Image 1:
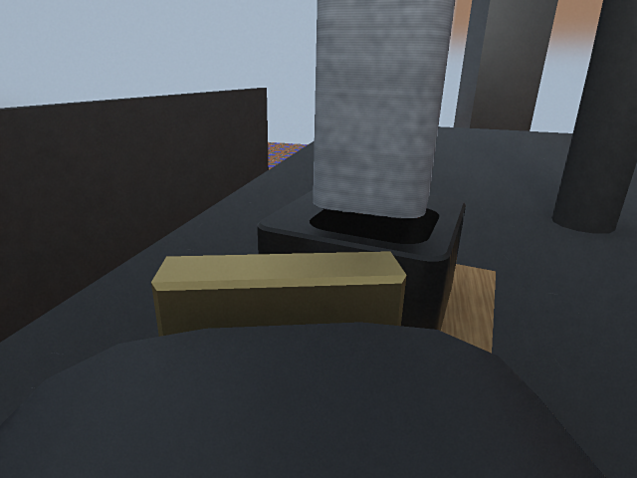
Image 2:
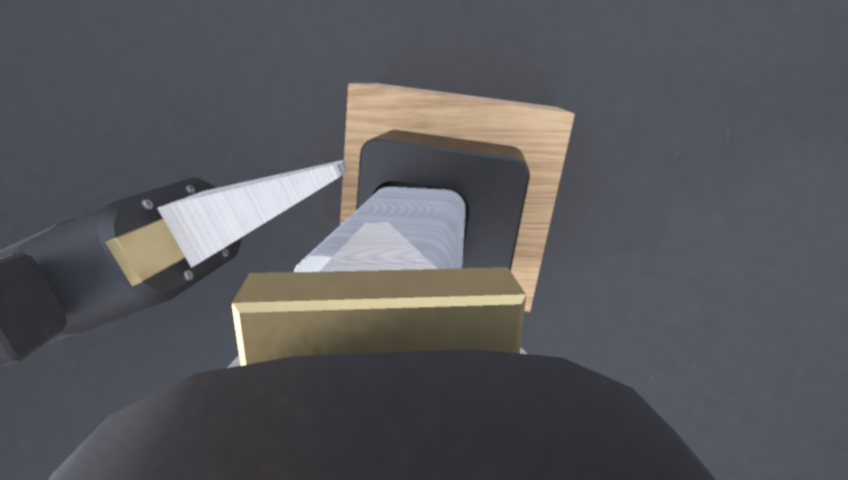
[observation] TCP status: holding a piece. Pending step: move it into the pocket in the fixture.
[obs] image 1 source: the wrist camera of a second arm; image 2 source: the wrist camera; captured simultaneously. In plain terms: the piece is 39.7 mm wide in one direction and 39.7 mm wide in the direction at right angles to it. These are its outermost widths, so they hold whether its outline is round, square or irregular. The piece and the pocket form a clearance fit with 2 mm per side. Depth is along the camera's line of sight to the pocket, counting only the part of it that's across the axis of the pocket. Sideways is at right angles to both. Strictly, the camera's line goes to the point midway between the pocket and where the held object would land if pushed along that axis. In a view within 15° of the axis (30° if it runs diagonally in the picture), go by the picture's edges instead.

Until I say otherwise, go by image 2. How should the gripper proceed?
Roll the piece 6° clockwise, as seen from its tail end. Move the piece 2.3 mm away from the camera. Then slide it straight in.
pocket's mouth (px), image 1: (376, 217)
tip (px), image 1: (373, 198)
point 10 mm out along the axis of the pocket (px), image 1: (378, 192)
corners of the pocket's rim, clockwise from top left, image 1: (300, 226), (342, 195), (442, 209), (424, 248)
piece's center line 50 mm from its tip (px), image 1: (385, 53)
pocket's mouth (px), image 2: (416, 233)
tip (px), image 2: (417, 233)
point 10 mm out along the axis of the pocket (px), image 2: (413, 240)
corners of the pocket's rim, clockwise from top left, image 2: (373, 177), (473, 192), (458, 285), (365, 269)
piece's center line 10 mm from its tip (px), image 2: (413, 241)
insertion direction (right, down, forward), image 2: [0.14, -0.34, 0.93]
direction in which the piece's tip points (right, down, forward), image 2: [0.14, -0.34, 0.93]
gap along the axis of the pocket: 7.0 mm
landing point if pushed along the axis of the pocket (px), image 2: (419, 229)
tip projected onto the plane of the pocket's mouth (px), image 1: (372, 215)

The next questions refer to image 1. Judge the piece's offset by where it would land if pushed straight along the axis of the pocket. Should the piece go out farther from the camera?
No

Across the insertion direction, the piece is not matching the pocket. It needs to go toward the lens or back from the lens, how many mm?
Toward the lens, 1.6 mm.
